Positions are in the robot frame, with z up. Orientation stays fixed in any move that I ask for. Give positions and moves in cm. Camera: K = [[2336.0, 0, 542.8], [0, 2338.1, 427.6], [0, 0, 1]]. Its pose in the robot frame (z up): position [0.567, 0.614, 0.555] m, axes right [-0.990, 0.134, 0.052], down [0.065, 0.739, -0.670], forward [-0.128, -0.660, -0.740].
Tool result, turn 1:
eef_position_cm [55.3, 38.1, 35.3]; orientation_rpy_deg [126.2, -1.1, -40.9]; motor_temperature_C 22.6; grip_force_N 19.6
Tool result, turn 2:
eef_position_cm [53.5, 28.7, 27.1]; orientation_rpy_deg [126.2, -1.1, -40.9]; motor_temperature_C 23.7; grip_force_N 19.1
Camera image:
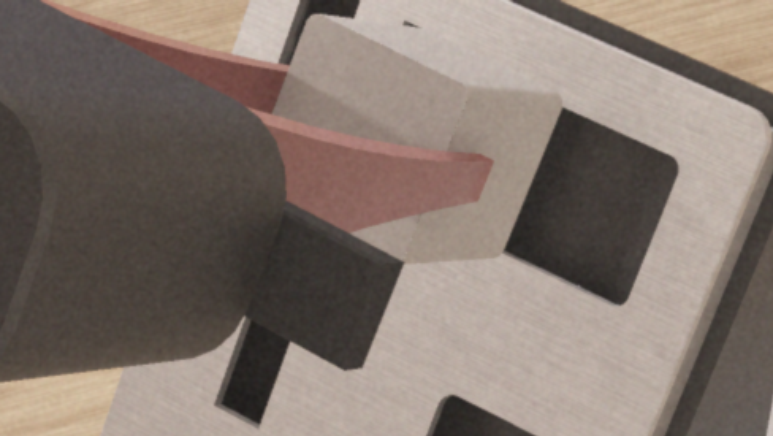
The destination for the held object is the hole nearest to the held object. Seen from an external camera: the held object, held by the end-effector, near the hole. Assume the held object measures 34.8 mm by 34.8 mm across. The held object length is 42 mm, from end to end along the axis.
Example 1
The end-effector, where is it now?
[53.5, 28.7, 27.1]

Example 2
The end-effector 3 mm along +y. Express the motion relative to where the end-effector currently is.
[0.0, 0.3, 0.0]

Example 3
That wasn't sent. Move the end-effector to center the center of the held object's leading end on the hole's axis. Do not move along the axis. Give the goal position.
[54.0, 29.3, 26.0]
